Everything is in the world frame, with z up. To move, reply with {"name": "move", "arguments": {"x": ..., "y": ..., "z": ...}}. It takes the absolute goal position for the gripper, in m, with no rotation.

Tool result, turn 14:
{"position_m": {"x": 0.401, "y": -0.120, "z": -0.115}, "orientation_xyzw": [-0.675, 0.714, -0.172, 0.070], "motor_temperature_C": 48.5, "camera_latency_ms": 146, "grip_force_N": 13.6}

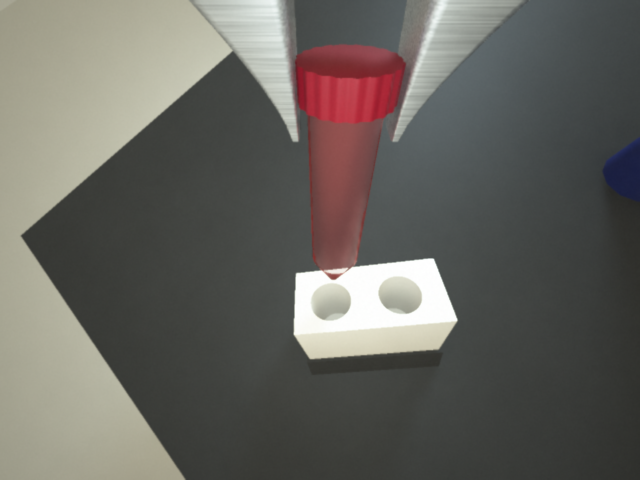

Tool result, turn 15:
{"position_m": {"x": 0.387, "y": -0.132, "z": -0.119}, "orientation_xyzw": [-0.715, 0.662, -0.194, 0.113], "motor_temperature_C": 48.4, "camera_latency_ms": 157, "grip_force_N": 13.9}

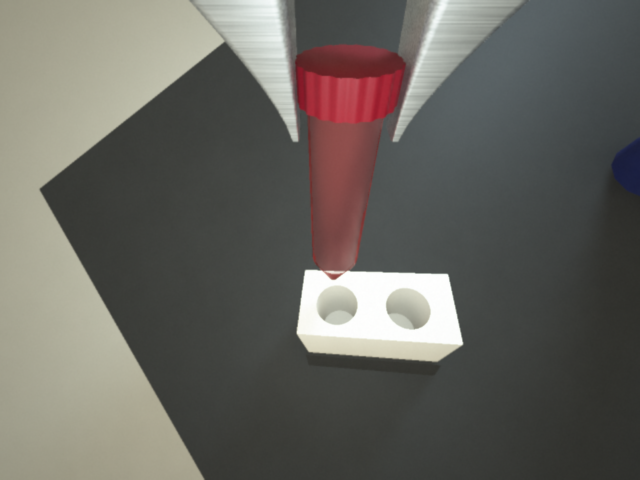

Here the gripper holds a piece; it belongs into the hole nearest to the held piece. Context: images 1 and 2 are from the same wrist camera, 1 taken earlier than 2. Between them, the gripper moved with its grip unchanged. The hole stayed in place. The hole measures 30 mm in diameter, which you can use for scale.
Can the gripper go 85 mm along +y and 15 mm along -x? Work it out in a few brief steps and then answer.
Now at {"x": 0.387, "y": -0.132, "z": -0.119}
Move by {"x": -0.015, "y": 0.085, "z": 0.000}
x: 0.387 - 0.015 = 0.372
y: -0.132 + 0.085 = -0.047
z: -0.119 + 0.000 = -0.119
Answer: {"name": "move", "arguments": {"x": 0.372, "y": -0.047, "z": -0.119}}
